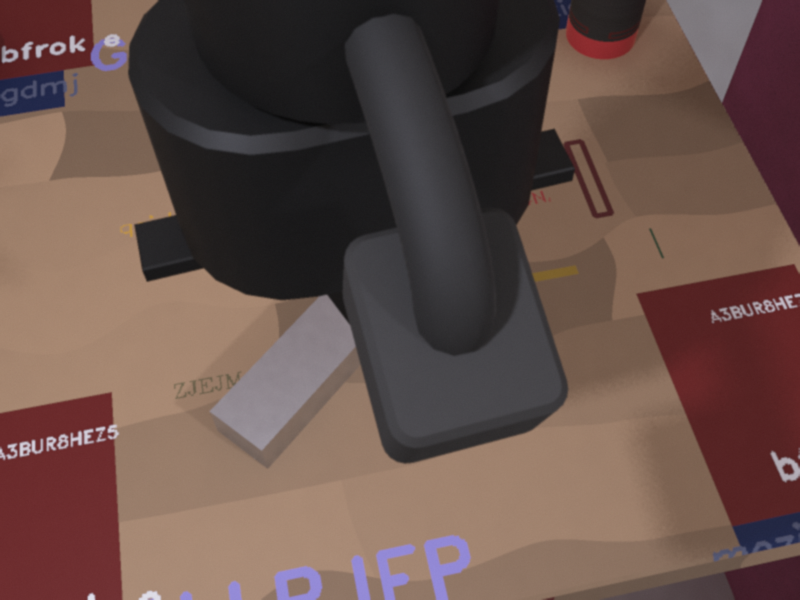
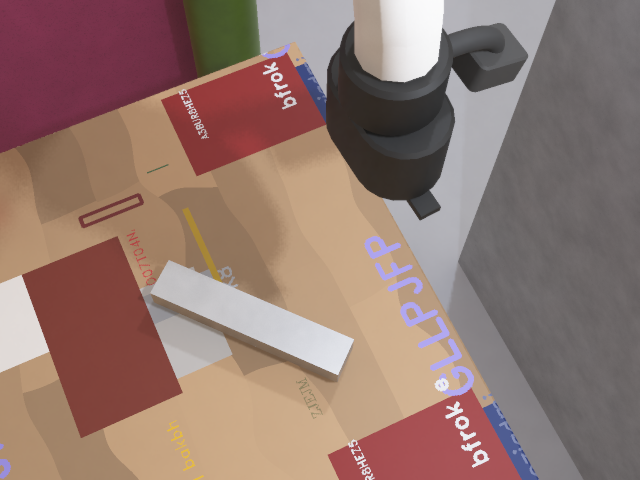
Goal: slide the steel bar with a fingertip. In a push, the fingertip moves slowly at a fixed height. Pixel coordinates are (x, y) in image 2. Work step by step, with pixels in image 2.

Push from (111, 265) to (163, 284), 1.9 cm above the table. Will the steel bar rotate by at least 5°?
Center of mass: (251, 320)
Looking along the push, its line passes 0.1 cm left of the center of mass.
That leaves almost no lever to turn it.
Answer: No
